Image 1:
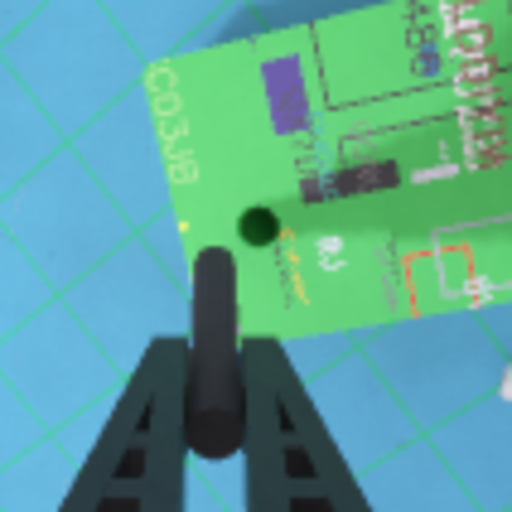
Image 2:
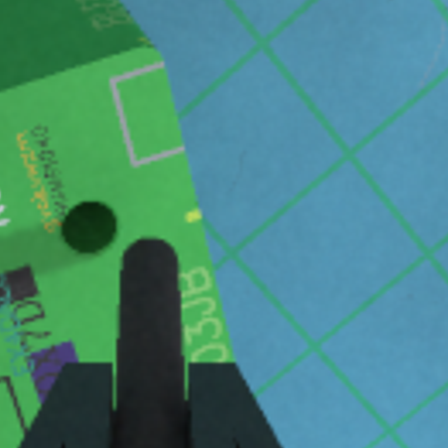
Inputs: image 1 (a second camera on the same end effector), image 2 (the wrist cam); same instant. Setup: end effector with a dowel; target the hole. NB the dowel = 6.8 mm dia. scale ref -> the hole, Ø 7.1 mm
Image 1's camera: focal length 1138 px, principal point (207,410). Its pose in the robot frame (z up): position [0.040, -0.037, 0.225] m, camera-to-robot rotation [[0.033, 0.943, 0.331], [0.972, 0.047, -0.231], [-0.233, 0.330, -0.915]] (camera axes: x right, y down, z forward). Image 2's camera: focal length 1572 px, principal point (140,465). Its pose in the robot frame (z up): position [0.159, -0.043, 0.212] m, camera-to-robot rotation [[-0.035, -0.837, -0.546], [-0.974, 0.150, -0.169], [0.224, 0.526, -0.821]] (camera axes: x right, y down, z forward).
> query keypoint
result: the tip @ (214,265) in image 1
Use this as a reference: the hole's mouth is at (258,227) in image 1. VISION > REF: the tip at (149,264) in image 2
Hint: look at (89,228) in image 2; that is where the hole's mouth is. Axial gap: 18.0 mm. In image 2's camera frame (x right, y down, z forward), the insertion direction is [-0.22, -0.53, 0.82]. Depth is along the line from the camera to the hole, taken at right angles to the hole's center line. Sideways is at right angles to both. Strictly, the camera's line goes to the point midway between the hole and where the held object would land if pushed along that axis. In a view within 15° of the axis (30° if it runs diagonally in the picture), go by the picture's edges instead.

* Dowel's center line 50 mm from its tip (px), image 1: (214,400)
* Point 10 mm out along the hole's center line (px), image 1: (246,238)
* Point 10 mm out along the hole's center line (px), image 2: (106,262)
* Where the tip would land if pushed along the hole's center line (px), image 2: (117,204)
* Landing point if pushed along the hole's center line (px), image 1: (238,243)
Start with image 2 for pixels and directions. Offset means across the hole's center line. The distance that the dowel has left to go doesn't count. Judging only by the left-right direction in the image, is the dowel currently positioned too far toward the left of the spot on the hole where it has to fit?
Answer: No
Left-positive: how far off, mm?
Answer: -4 mm
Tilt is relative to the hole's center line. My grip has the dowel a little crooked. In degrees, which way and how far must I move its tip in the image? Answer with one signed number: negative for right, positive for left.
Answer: 9°
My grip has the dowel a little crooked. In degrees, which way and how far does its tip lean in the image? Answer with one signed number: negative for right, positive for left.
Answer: -9°
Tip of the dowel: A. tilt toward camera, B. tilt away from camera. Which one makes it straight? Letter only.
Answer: A
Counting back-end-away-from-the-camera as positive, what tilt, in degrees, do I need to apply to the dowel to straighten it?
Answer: 11 degrees
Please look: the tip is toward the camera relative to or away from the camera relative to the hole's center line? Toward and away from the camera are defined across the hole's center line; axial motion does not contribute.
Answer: Toward
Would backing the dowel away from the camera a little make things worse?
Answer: No
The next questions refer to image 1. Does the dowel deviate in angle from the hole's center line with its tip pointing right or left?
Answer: Left
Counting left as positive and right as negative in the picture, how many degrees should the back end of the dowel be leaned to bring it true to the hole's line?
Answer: 13°
